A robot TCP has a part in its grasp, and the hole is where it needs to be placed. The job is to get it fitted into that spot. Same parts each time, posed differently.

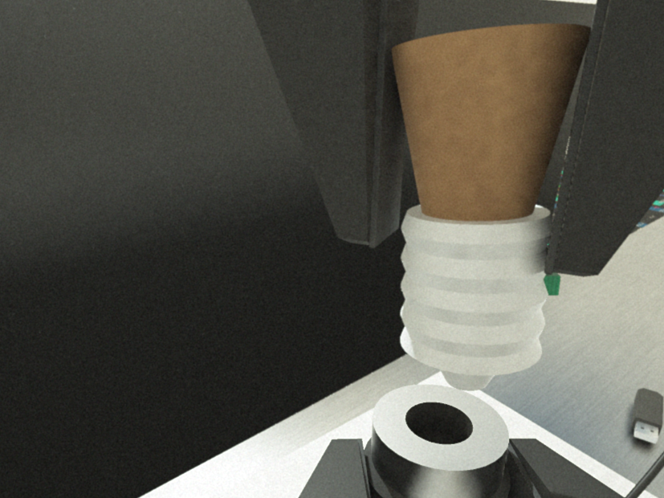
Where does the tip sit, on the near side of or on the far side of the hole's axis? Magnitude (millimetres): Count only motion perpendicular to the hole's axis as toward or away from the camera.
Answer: near side, 3.2 mm
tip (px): [466, 380]
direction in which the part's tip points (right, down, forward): [0.05, 0.95, 0.31]
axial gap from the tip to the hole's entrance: 11.7 mm

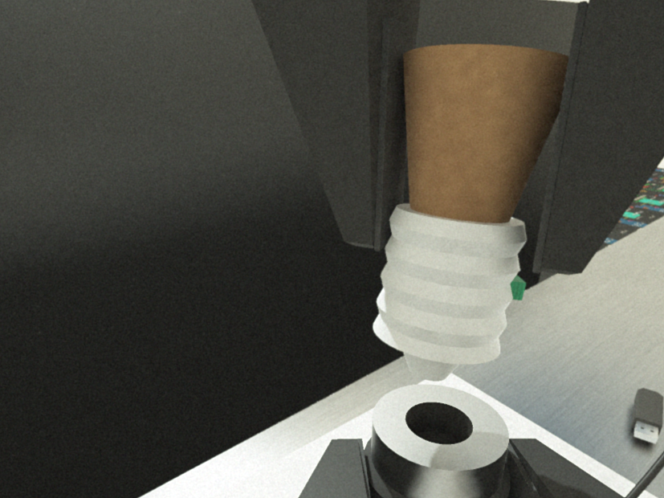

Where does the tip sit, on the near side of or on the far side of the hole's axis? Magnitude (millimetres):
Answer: far side, 0.2 mm
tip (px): [428, 372]
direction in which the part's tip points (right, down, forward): [-0.10, 0.95, 0.29]
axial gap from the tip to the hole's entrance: 10.0 mm

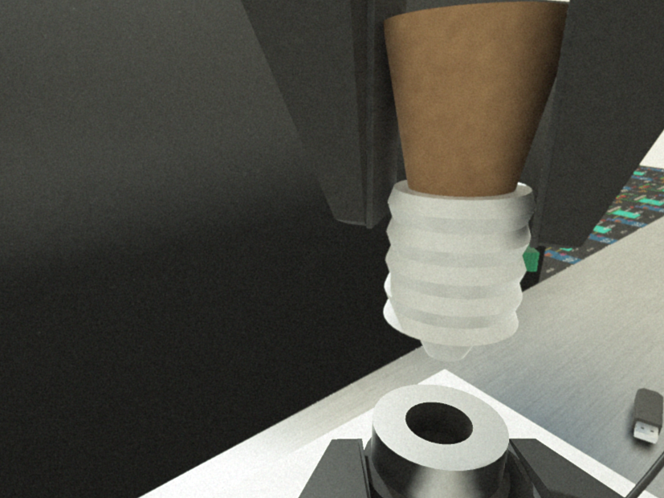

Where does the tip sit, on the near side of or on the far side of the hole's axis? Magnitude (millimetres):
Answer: far side, 0.2 mm
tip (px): [445, 351]
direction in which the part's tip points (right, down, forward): [0.02, 0.93, 0.36]
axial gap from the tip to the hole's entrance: 14.6 mm

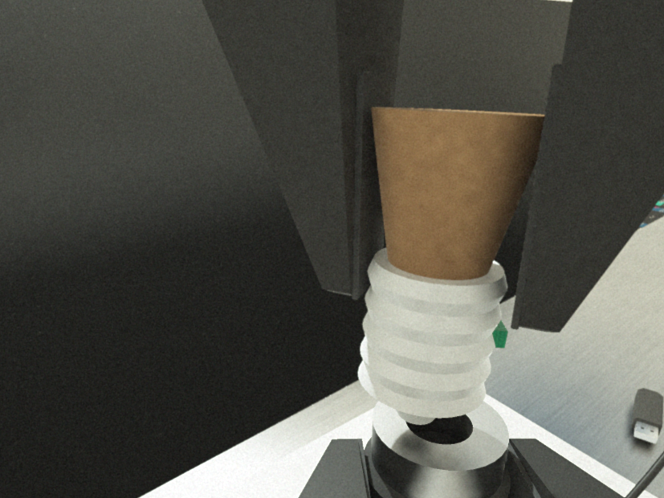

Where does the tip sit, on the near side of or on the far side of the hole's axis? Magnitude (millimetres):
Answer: near side, 2.7 mm
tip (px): [415, 412]
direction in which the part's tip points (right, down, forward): [-0.04, 0.93, 0.36]
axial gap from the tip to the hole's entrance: 3.1 mm

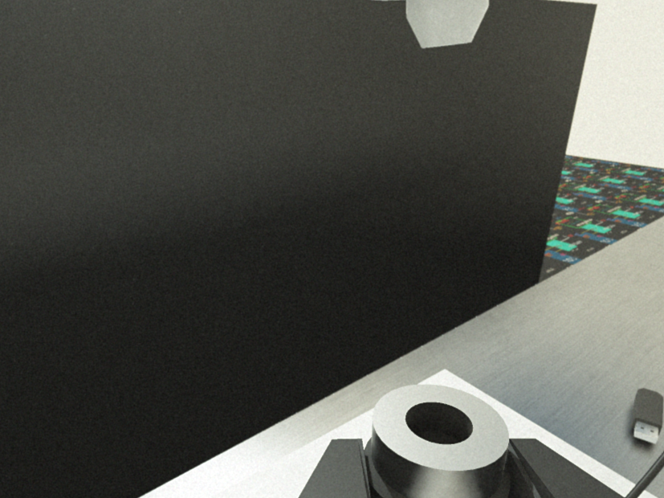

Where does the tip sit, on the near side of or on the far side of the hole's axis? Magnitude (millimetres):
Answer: far side, 0.8 mm
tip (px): [446, 44]
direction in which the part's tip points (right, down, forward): [0.10, 0.91, 0.40]
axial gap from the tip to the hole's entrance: 62.2 mm

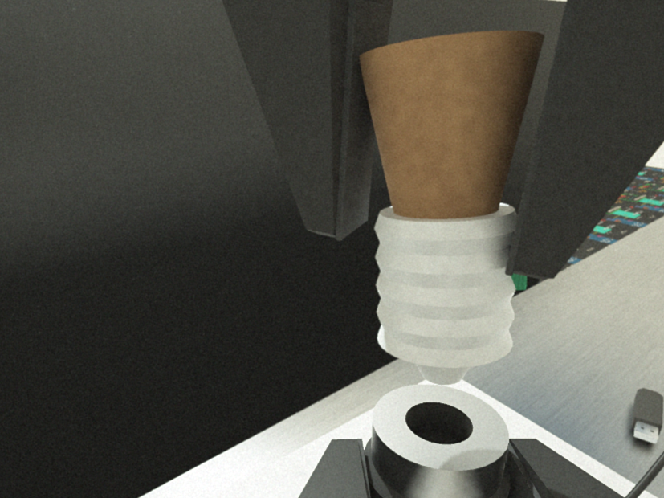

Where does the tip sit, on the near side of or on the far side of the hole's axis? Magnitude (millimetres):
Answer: near side, 2.1 mm
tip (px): [442, 375]
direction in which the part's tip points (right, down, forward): [0.07, 0.95, 0.29]
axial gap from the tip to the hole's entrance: 11.2 mm

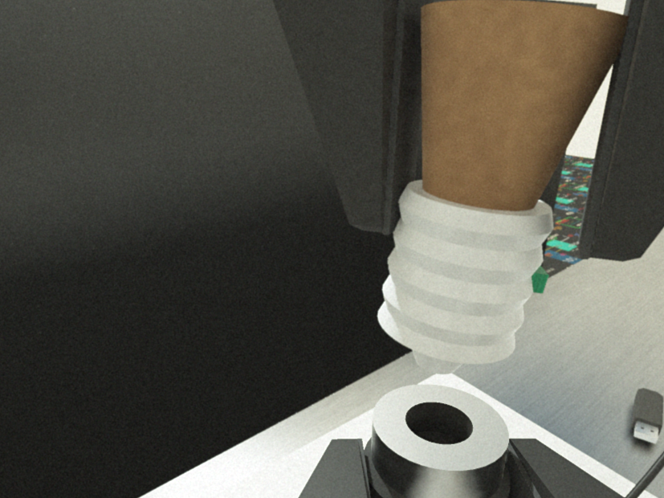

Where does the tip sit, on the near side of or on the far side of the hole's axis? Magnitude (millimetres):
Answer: near side, 3.7 mm
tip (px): [435, 362]
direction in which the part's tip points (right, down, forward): [-0.10, 0.91, 0.40]
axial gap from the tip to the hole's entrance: 14.4 mm

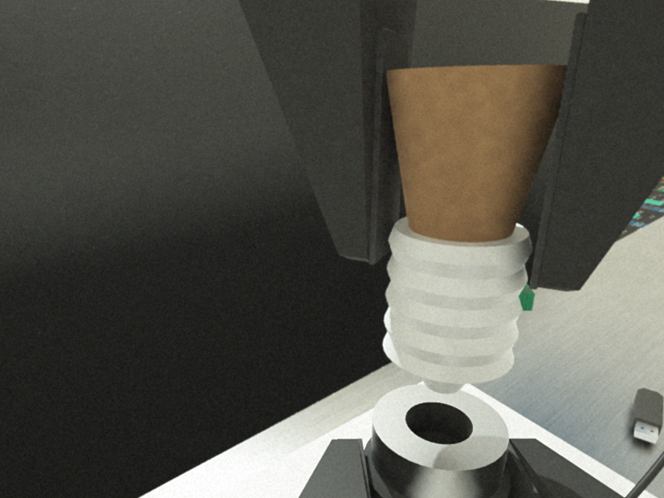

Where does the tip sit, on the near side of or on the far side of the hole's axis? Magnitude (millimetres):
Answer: 0.0 mm
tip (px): [442, 382]
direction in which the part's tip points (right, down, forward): [0.01, 0.93, 0.37]
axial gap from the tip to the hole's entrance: 8.4 mm
